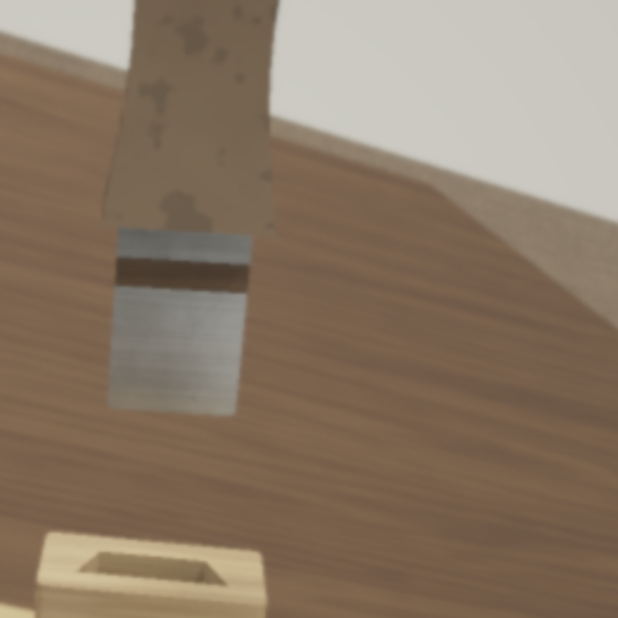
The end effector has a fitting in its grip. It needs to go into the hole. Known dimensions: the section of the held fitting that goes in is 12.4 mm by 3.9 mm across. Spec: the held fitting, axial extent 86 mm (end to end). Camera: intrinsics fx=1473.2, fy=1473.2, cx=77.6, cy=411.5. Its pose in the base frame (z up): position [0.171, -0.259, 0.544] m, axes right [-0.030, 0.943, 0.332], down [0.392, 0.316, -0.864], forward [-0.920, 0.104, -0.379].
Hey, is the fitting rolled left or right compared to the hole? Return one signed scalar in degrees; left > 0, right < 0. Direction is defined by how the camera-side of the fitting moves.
-2.1
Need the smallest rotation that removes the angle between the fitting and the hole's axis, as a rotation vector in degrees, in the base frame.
[-1, -2, -1]
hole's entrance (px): (152,567)
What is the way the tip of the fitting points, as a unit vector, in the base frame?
[0.04, 0.28, -0.96]
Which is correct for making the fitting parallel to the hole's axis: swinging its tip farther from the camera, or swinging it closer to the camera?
closer
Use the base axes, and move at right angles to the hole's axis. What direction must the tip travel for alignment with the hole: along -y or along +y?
-y
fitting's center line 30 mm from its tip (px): (195,97)
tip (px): (170,405)
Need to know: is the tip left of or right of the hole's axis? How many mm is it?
right, 0.2 mm
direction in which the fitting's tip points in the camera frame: [-0.05, 0.93, 0.36]
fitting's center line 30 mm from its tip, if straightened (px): (200,96)
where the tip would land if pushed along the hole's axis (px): (160,510)
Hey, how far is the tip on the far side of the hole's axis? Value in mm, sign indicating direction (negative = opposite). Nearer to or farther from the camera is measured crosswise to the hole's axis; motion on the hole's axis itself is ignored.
+13.6
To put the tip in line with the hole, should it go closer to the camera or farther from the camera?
closer
